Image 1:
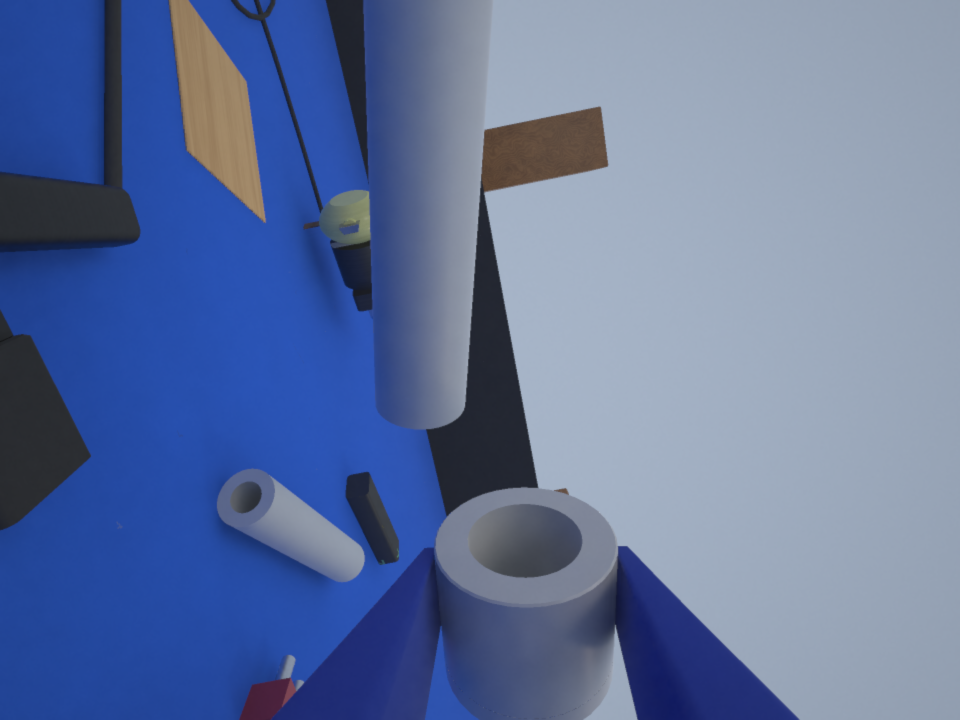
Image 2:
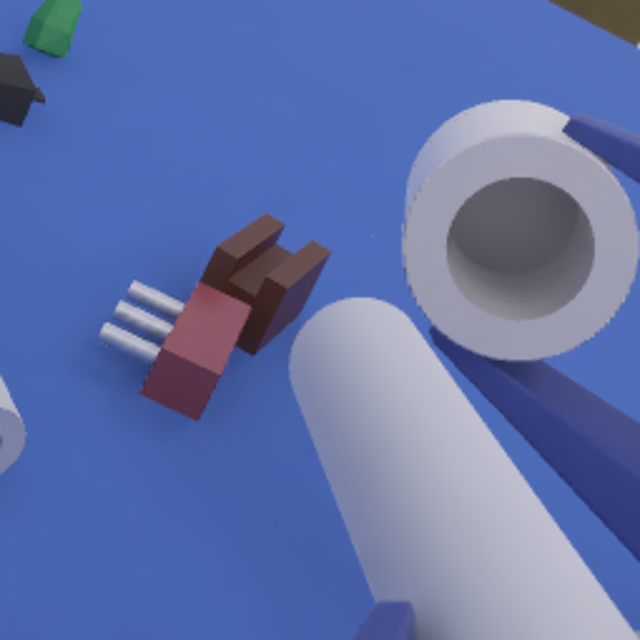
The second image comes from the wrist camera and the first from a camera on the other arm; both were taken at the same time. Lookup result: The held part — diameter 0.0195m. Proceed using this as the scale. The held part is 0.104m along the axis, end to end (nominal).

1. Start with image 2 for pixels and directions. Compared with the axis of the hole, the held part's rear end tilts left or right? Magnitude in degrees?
right, 13.0°
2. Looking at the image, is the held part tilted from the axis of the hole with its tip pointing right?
no
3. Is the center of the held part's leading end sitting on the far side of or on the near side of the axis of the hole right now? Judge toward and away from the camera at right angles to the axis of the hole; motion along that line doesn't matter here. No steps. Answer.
far side
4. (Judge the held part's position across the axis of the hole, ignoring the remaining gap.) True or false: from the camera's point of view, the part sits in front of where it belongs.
False
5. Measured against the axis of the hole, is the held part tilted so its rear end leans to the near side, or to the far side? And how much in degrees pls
near side, 0.5°
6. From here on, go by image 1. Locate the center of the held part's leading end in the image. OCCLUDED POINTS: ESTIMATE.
[420, 401]
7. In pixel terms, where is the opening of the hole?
[524, 537]
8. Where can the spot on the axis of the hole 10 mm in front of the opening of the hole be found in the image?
[523, 496]
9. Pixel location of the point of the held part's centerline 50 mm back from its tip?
[425, 167]
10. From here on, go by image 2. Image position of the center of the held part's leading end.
[357, 363]
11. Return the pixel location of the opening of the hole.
[520, 249]
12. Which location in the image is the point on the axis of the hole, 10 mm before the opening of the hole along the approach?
[524, 267]
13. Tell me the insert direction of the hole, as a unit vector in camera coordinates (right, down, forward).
[0.00, -0.18, 0.98]
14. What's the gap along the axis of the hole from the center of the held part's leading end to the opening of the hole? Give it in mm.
24 mm
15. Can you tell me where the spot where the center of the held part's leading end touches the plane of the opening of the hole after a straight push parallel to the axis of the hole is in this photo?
[365, 311]
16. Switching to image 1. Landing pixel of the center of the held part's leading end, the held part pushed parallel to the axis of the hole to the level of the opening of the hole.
[429, 496]
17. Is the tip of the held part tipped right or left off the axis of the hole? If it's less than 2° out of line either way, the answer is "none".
left
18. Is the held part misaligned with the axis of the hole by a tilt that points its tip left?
yes
